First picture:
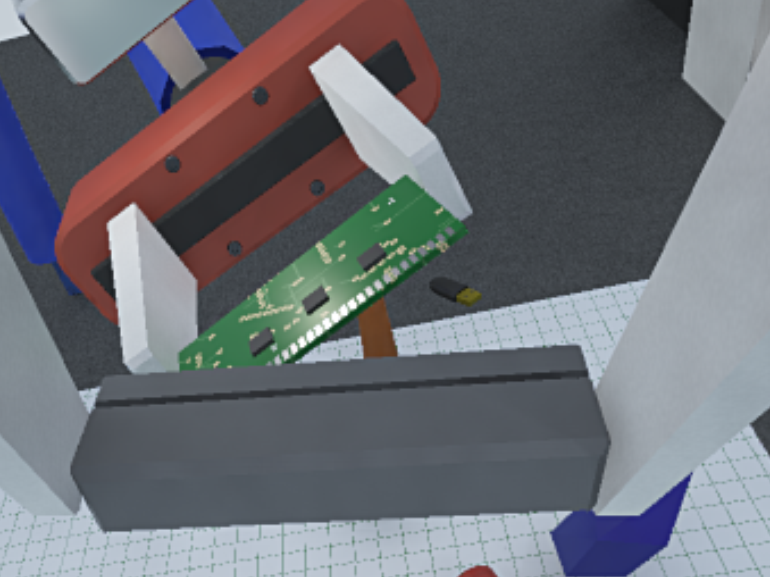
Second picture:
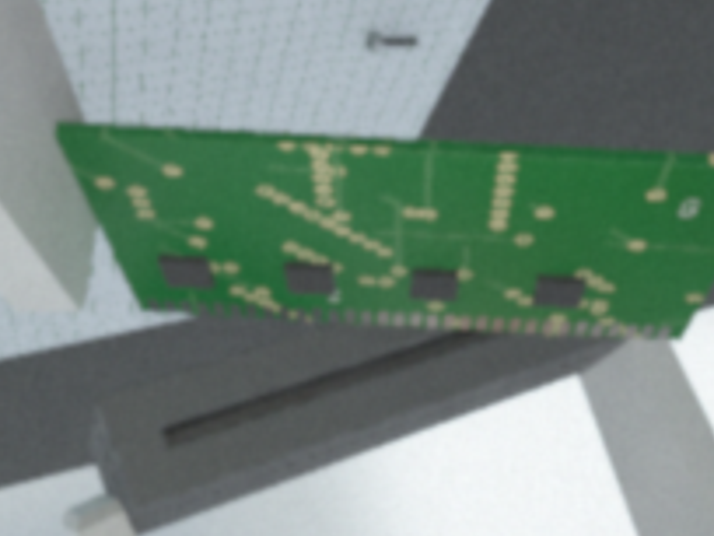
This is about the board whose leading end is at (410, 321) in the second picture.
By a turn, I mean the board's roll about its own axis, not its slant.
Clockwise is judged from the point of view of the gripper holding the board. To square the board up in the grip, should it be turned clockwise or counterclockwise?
counterclockwise
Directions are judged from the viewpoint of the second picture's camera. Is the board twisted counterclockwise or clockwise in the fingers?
clockwise
